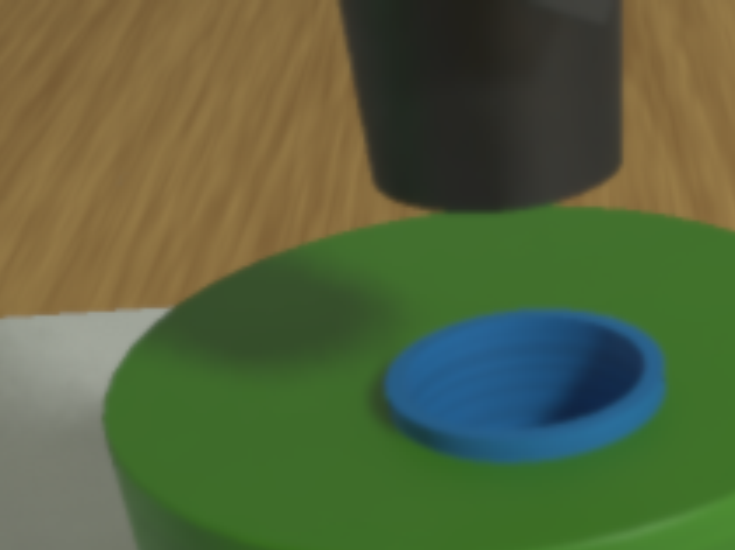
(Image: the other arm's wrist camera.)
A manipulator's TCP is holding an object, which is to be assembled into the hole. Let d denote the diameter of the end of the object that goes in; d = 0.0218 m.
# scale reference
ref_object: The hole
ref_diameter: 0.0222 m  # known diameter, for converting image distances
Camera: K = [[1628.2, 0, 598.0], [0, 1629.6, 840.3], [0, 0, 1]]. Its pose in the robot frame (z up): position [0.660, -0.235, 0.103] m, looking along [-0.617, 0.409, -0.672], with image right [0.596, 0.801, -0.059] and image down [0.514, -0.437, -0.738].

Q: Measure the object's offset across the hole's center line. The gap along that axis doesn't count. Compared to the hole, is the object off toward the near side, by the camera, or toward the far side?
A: Toward the near side, 5 mm.

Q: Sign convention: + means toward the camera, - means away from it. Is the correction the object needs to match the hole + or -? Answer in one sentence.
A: The correction is -.

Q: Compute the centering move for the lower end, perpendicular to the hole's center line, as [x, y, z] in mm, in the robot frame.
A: [-4.2, 3.3, 0.0]

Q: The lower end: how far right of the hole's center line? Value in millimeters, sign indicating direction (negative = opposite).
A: -1

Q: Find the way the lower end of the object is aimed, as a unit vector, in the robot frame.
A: [0.00, 0.00, -1.00]

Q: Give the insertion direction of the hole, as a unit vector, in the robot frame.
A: [0.00, 0.00, -1.00]
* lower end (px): [497, 164]
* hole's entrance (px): [524, 370]
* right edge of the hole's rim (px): [644, 359]
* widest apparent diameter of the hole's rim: 242 px
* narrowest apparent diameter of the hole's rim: 110 px
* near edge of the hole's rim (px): [530, 428]
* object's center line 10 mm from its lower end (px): [484, 31]
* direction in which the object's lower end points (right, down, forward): [0.06, 0.74, 0.67]
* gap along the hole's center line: 20 mm
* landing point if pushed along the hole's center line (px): [520, 398]
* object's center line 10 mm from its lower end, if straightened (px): [484, 31]
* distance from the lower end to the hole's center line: 5 mm
